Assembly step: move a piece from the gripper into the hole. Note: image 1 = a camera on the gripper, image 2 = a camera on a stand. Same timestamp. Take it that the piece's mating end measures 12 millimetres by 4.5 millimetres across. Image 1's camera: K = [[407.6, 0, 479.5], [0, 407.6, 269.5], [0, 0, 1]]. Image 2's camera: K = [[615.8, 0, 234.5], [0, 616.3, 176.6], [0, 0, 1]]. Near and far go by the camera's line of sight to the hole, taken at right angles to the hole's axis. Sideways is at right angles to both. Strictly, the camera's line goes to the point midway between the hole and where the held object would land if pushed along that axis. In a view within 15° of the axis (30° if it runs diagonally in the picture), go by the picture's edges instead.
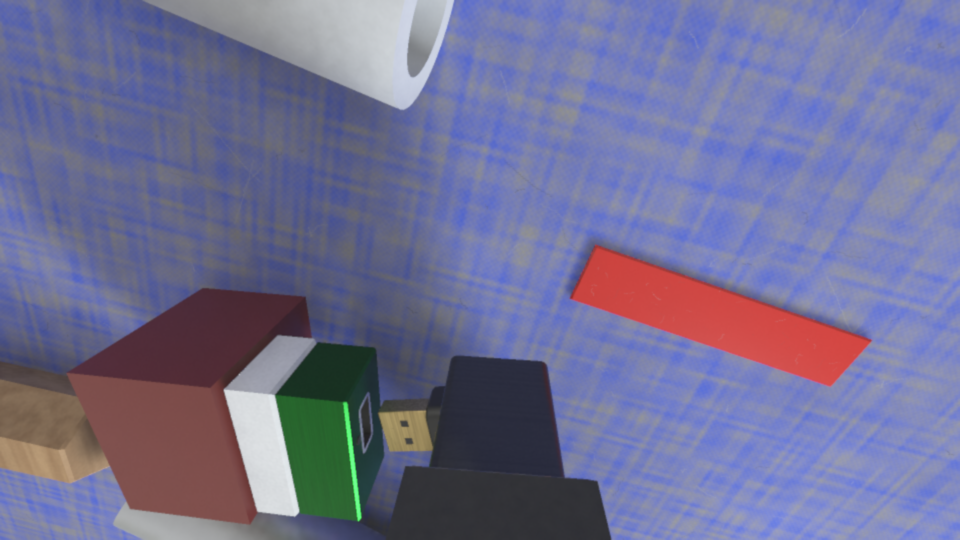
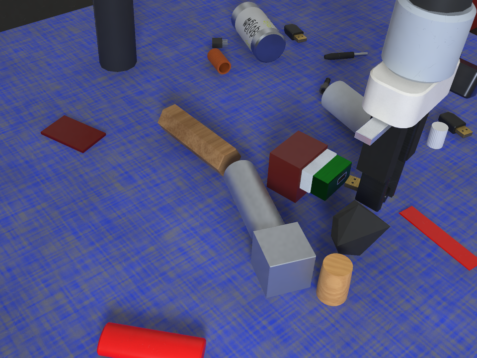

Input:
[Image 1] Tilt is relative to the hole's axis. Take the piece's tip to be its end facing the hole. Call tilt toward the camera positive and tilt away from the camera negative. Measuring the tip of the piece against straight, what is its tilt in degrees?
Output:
-7.8°
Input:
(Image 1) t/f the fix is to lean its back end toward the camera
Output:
false
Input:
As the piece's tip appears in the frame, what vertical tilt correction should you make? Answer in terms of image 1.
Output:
Tip tilted up
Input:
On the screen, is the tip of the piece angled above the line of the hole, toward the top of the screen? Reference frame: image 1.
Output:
No
